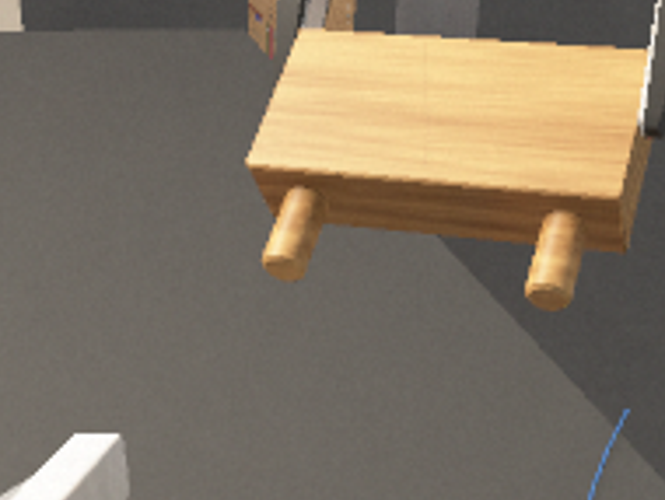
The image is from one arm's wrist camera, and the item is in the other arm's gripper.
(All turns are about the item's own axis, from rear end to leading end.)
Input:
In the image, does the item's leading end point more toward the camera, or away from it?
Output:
toward
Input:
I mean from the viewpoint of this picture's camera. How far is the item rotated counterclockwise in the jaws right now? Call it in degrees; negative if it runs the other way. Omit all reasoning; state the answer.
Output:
-6
